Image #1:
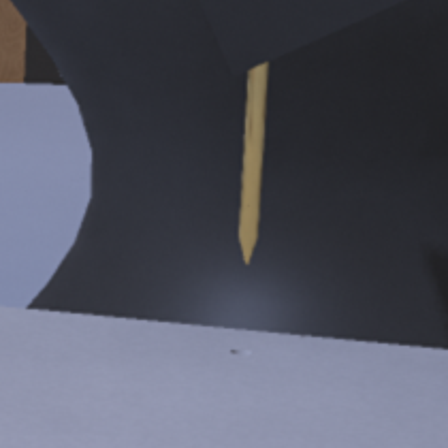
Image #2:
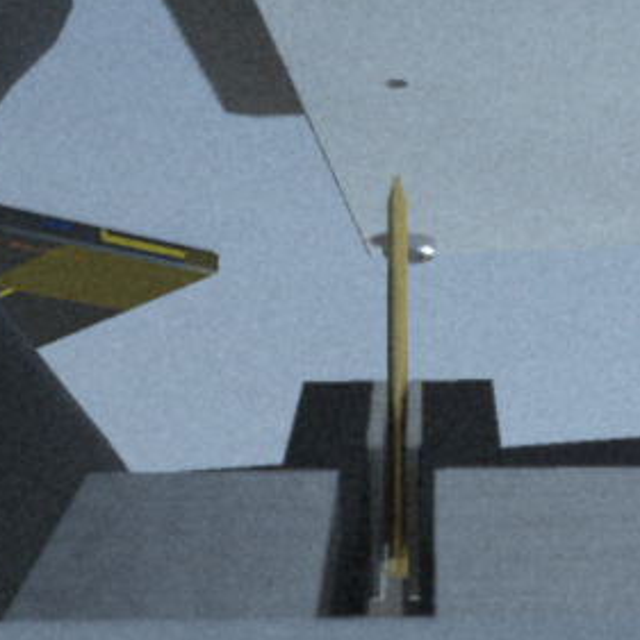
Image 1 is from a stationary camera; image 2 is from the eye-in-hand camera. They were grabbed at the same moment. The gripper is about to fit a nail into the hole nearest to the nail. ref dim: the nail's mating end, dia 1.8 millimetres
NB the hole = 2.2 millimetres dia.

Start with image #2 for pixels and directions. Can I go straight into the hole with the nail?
Yes. It's lined up and straight, so guide it straight in.
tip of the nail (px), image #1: (246, 263)
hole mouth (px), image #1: (241, 352)
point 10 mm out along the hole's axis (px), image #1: (247, 251)
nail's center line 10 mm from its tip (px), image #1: (252, 160)
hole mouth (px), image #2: (396, 83)
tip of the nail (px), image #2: (396, 174)
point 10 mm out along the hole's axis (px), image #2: (396, 187)
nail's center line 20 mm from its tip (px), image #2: (397, 391)
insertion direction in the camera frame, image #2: [-0.01, -0.97, 0.25]
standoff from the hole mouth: 0.0088 m
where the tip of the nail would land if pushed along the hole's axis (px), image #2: (396, 83)
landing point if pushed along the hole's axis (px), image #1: (241, 352)
